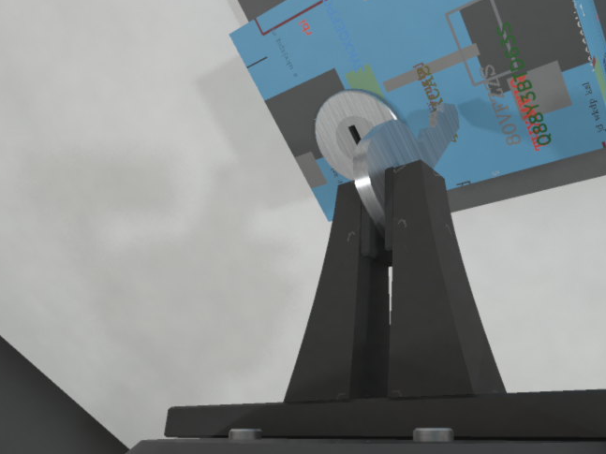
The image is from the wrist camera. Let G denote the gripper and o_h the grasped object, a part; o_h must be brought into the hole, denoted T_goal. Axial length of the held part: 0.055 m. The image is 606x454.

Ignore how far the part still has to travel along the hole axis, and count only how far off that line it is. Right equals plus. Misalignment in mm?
29.2 mm
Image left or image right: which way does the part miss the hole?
Image right
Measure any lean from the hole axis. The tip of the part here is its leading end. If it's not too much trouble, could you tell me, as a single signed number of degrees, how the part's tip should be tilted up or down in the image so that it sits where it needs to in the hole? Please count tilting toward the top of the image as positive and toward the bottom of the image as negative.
-3.1°
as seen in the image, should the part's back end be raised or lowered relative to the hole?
it should be raised.
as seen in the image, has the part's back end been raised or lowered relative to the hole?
it's been lowered.
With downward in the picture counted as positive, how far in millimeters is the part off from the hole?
-13.3 mm
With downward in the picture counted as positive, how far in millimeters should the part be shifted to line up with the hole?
+13.3 mm
